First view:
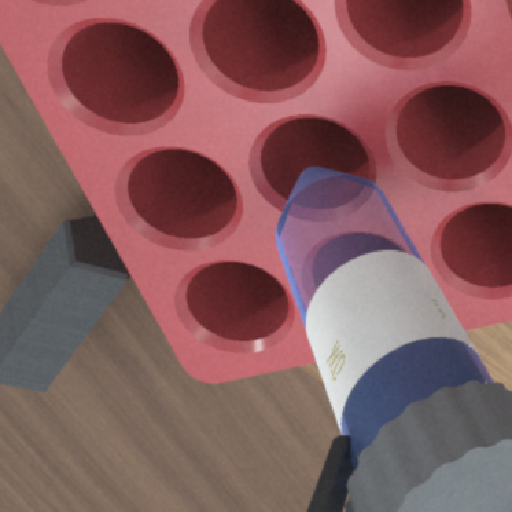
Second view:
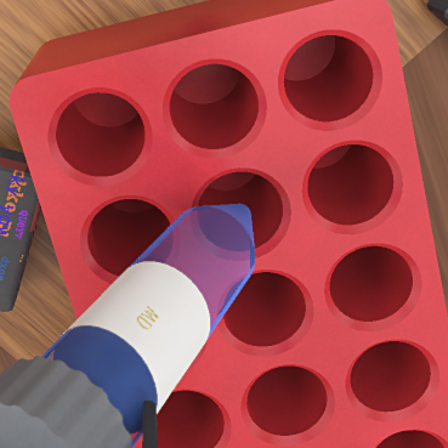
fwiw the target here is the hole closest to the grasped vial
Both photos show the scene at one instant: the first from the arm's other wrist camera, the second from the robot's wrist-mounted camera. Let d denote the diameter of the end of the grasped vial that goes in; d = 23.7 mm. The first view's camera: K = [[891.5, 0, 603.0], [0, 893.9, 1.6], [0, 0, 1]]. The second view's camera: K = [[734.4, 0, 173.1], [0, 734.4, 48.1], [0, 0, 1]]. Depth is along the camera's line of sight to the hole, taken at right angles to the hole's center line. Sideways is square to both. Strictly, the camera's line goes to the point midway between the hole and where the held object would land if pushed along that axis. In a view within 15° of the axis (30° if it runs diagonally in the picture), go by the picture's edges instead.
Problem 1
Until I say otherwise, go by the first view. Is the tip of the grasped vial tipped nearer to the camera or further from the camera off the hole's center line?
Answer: Further
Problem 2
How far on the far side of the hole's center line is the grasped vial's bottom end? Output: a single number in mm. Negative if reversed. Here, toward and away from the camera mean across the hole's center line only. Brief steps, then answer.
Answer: The first view: tip at (312, 178), hole at (313, 169)
The second view: tip at (241, 213), hole at (240, 215)
Let g be the gap along the axis, d the offset away from the first view's camera, and s the offset to the right in the first view
s ≈ 0.7 mm
In the first view it looks 1.8 mm out along the axis: 0.6 g + 0.8 d = 1.8
In the second view it looks -0.5 mm out along the axis: 0.45 g - 0.66 d - 0.61 s = -0.5
Solving: g = 1.5 mm, d = 1.1 mm
=> 1.1
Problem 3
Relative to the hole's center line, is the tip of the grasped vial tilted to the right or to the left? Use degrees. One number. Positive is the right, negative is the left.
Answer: -23
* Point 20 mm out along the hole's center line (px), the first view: (287, 222)
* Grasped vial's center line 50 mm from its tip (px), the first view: (371, 306)
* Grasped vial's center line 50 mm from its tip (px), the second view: (162, 308)
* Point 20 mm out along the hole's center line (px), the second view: (249, 249)
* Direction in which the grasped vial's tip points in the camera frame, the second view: [0.43, -0.24, 0.87]
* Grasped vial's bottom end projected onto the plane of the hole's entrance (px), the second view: (240, 210)
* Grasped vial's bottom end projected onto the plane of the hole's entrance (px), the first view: (314, 174)
